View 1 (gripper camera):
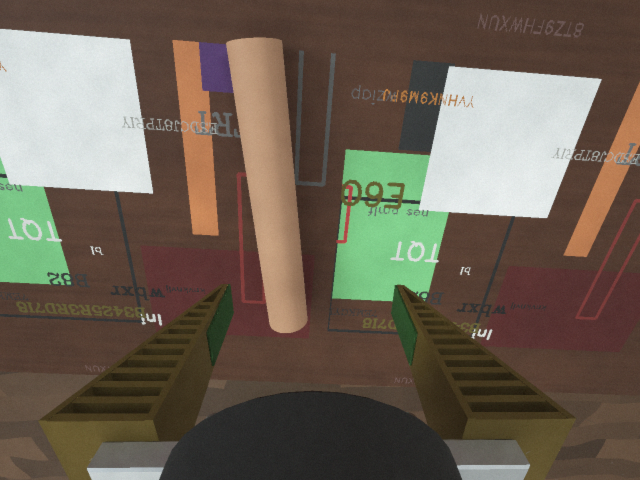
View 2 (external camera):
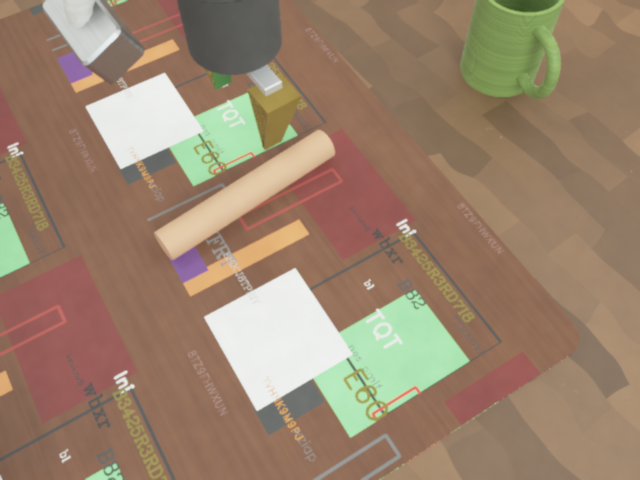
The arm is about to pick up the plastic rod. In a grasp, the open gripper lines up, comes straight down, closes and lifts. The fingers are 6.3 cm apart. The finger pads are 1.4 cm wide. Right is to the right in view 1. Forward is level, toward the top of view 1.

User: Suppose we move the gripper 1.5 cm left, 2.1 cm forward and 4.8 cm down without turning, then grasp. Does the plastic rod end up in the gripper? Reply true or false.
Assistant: false
